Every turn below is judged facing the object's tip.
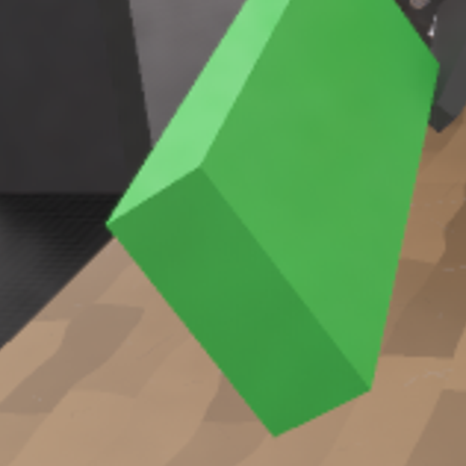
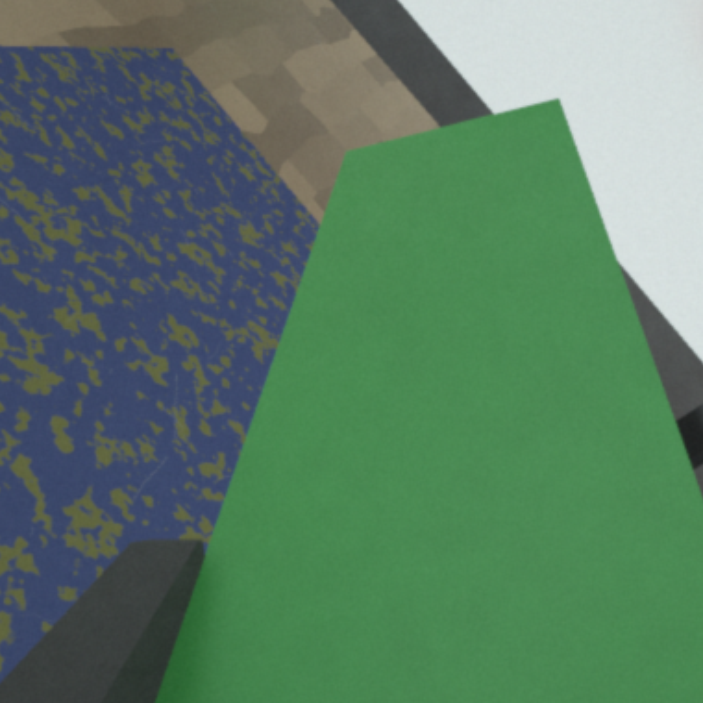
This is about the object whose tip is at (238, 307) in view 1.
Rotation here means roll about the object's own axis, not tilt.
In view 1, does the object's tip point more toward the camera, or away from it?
toward
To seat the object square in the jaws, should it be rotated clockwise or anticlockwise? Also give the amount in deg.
anticlockwise, 14 degrees
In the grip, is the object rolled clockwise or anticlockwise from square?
clockwise
